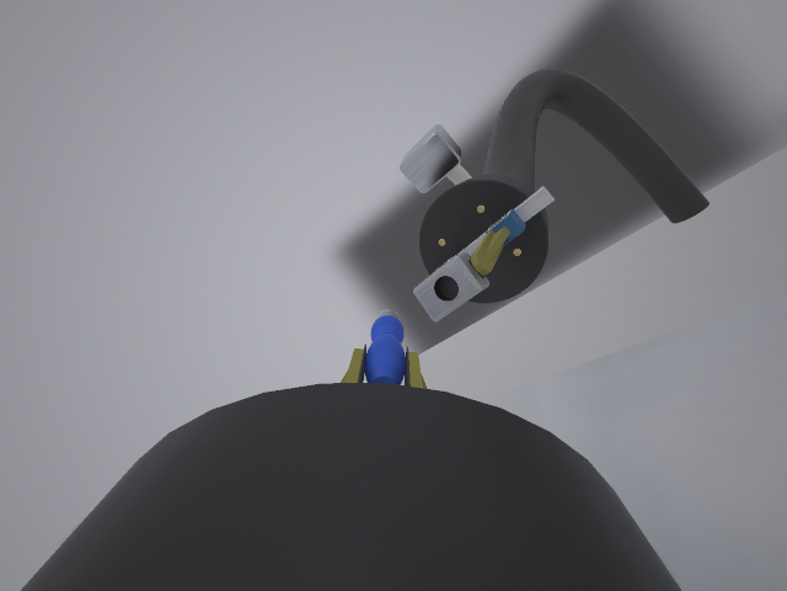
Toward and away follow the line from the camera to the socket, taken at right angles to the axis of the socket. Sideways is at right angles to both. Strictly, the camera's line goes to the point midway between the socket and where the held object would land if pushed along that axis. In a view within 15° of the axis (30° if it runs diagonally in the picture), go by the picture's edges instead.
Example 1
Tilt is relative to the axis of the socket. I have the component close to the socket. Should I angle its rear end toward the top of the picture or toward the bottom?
Top
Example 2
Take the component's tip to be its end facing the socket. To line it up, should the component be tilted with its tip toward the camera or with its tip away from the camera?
Tilt it 21.5° with its tip toward the camera.
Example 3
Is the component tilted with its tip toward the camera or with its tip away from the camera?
It's tilted 21.5° with its tip away from the camera.
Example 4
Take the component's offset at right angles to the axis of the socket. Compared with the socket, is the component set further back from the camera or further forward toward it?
Further back
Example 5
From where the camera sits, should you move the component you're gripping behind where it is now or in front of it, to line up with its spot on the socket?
In front
